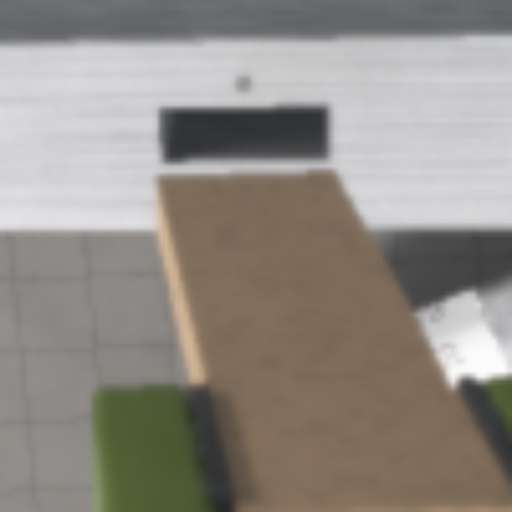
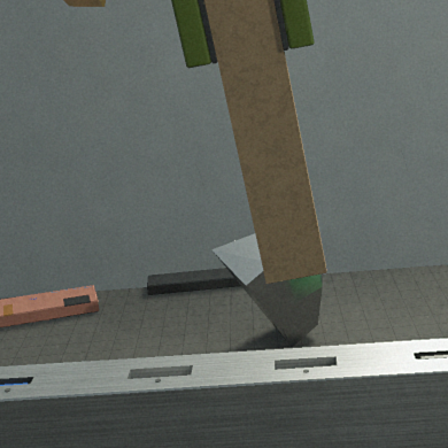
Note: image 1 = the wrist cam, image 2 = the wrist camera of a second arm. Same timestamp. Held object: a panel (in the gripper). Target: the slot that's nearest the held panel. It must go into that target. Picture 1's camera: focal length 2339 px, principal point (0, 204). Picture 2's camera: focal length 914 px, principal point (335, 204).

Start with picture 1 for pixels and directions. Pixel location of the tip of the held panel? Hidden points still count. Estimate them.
(244, 197)

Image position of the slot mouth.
(244, 134)

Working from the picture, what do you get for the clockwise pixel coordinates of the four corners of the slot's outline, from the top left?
(158, 108), (329, 105), (330, 160), (160, 162)

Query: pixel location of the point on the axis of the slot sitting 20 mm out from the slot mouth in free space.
(237, 176)

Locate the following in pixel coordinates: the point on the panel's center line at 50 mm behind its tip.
(298, 337)

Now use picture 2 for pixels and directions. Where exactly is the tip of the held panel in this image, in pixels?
(296, 275)

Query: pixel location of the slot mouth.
(305, 362)

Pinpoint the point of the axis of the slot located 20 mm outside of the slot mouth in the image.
(302, 308)

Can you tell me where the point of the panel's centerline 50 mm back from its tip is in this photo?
(266, 128)

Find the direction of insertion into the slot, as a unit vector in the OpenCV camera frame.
[0.04, 0.96, 0.29]

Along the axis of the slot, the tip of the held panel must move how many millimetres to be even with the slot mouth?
32 mm

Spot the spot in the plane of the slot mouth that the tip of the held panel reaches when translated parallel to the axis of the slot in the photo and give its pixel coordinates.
(301, 364)

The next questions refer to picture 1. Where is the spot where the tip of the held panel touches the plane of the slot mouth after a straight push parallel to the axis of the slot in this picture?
(255, 127)

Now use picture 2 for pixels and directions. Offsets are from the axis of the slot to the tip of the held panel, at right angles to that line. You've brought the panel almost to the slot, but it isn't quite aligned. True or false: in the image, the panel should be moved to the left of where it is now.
False

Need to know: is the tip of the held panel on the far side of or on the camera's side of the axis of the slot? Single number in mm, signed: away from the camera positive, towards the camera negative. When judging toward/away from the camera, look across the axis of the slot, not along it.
-1

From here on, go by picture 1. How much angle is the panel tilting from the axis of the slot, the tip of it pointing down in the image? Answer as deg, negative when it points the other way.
1.3
